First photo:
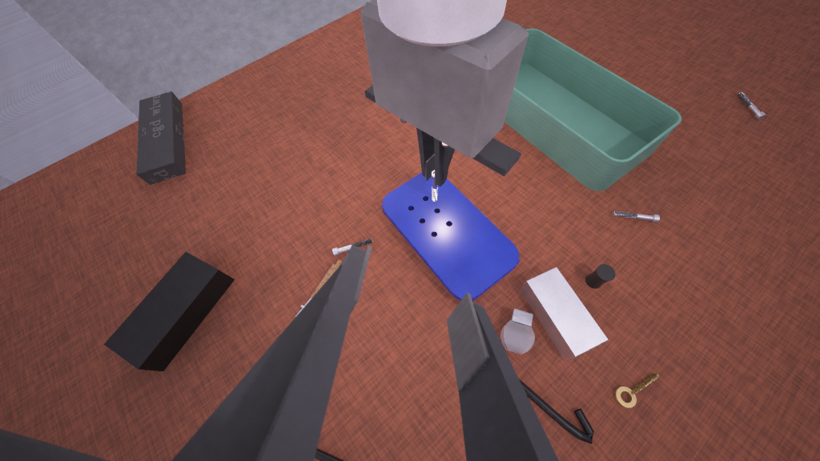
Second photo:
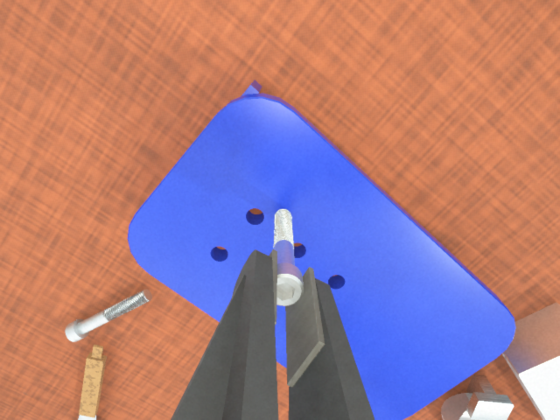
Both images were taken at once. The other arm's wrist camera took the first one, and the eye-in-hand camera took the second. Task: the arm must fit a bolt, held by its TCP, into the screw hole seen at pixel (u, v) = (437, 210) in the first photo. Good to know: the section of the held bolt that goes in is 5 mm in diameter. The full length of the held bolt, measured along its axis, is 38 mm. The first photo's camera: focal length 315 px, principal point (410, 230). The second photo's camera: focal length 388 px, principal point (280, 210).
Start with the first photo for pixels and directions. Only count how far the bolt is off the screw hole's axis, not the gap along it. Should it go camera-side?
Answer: Yes.

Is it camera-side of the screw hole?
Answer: No.

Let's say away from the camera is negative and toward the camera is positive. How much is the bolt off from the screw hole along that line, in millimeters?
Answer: -11.9 mm

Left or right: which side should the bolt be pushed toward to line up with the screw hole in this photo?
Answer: right

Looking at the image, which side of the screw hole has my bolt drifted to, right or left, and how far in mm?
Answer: Left, 2.7 mm

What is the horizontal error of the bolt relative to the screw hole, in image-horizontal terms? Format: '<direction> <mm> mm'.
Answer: left 2.7 mm
